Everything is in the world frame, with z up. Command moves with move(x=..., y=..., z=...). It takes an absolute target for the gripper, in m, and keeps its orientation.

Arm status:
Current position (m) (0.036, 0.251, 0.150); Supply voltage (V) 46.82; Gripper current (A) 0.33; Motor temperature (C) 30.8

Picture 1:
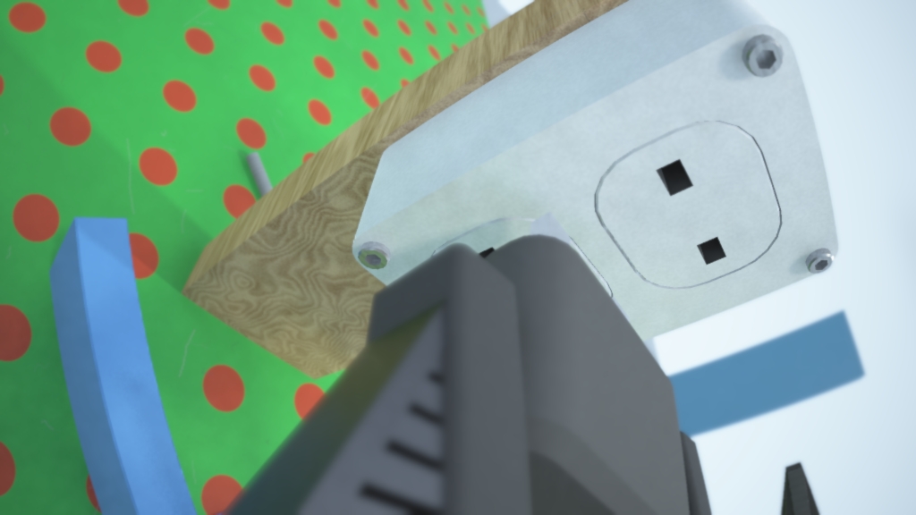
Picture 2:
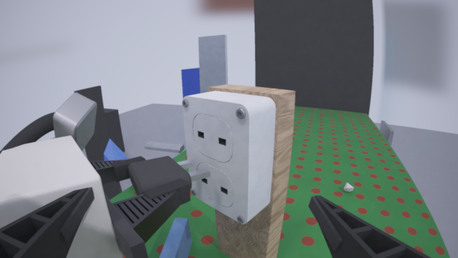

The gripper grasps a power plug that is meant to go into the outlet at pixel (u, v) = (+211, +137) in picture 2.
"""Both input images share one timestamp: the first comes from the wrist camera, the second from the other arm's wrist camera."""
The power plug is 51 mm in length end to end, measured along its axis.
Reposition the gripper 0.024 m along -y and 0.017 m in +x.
move(x=0.053, y=0.227, z=0.150)
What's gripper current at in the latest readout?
0.33 A
